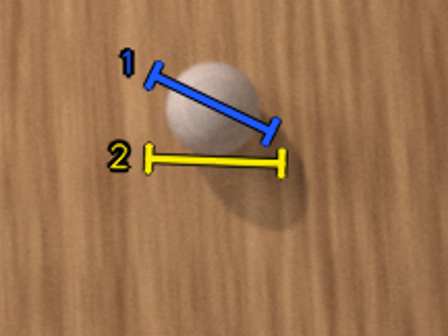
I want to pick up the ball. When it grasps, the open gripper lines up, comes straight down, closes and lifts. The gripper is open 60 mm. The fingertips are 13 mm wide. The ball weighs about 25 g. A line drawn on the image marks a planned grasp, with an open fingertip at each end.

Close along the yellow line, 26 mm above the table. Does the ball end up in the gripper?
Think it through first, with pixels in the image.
Open fingertips: (148, 158) and (281, 163)
Way in: clear.
The fingers overlap it by 8 mm from their tips.
They only catch its edge, so the first finger pushes it aside.
Answer: No.
